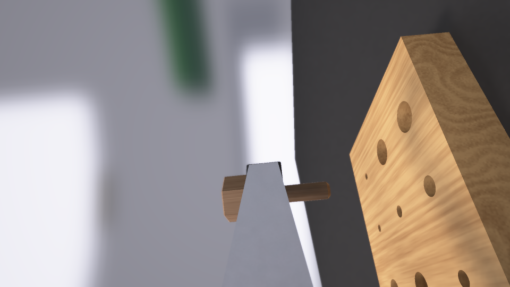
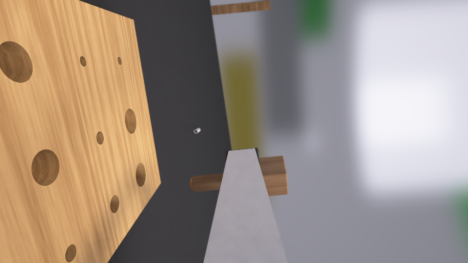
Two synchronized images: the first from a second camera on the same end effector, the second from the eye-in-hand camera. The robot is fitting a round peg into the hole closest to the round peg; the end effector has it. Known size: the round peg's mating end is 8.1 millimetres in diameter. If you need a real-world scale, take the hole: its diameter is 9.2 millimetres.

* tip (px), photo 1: (329, 189)
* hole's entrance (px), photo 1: (429, 186)
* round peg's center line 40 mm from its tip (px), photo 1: (243, 197)
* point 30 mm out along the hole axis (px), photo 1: (358, 190)
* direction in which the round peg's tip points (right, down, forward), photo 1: [0.99, -0.11, -0.08]
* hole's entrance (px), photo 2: (114, 204)
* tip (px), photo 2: (191, 184)
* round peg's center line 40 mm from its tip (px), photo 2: (268, 177)
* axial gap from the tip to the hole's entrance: 41 mm
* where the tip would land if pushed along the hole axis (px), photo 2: (115, 188)
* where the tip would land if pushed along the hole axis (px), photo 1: (419, 184)

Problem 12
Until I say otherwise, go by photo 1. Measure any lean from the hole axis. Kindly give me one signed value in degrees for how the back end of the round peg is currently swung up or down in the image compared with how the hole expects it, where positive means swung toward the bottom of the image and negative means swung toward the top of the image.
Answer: +2°

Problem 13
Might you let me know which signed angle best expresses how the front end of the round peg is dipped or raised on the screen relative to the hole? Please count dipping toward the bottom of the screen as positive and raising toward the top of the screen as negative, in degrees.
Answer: -2°

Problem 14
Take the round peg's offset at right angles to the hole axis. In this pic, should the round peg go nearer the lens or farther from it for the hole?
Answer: Nearer

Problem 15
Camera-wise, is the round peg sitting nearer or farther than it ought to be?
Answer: farther

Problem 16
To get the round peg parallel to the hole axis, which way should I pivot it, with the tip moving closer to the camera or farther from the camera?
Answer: farther

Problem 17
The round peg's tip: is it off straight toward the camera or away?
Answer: Toward, by 2°.

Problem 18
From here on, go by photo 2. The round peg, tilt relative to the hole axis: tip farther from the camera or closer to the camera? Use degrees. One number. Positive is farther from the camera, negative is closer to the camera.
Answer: 2

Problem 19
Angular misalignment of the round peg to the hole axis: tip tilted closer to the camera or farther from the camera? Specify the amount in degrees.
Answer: farther, 2 degrees
